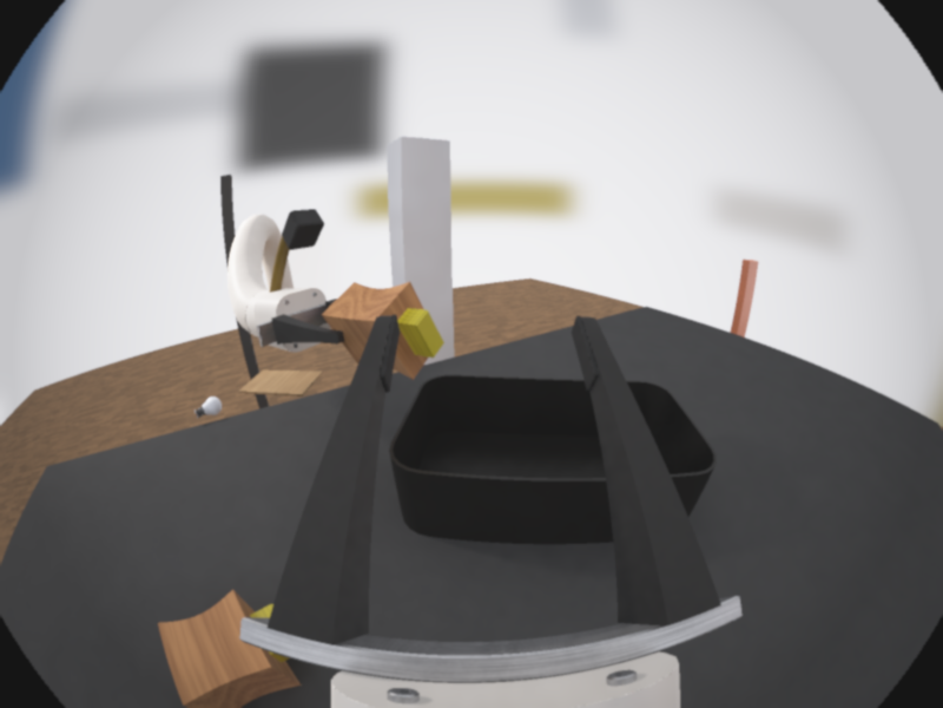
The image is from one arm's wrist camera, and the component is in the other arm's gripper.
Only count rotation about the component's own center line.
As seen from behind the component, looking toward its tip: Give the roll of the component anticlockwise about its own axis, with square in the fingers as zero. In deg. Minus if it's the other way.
-27
